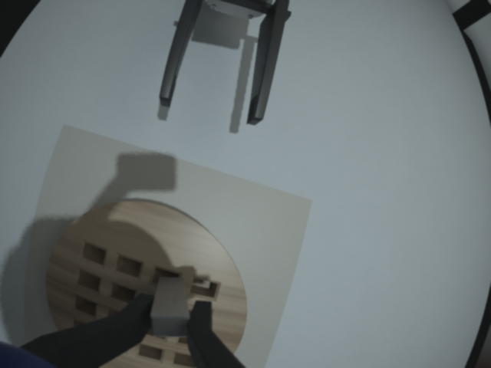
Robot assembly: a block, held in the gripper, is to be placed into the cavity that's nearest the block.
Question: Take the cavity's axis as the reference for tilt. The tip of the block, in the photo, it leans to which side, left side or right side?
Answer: left
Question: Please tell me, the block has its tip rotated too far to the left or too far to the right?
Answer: Too far to the left.
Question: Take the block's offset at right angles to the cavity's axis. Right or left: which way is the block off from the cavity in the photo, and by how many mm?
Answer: Right, 5 mm
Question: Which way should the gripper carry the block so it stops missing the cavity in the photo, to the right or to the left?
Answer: It should carry it to the left.
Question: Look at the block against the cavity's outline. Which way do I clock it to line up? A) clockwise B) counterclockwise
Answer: A
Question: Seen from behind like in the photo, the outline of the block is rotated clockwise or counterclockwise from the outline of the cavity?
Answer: counterclockwise
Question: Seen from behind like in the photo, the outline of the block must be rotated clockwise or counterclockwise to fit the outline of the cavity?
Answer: clockwise
